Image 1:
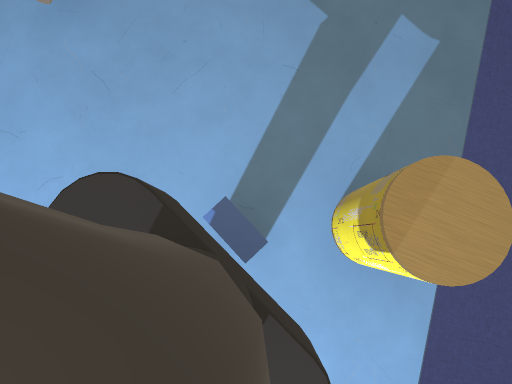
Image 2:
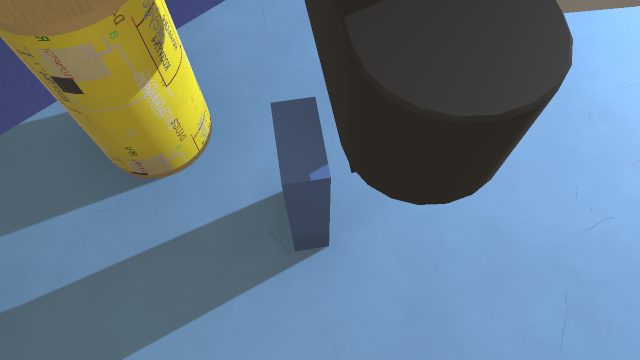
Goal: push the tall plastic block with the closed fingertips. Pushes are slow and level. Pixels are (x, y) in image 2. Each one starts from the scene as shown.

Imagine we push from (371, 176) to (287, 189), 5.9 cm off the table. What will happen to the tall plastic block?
It starts to tip over.

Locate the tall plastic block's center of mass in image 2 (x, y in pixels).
(303, 184)

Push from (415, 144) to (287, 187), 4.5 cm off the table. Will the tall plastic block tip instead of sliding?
Yes.
